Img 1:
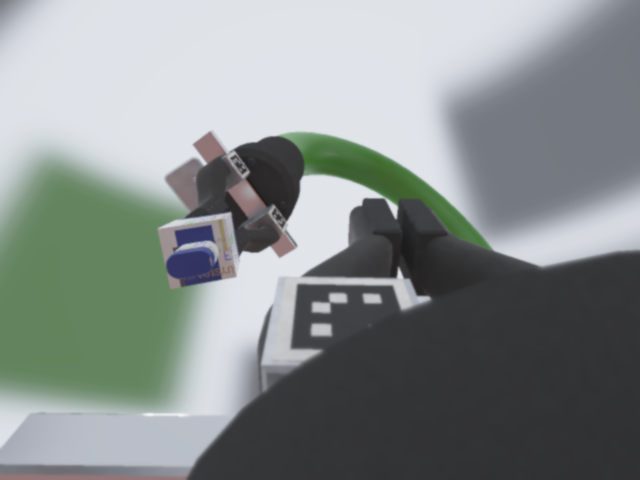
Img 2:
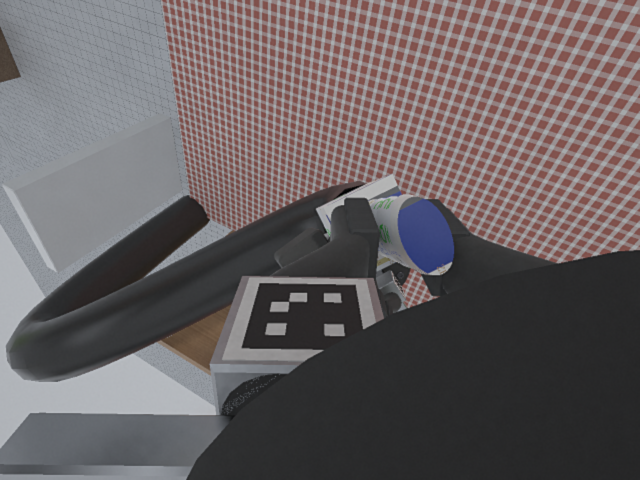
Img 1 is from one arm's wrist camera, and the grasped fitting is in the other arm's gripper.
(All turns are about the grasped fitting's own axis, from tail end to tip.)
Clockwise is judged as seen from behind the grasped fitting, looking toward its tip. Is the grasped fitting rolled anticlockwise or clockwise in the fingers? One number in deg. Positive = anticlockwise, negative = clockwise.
27
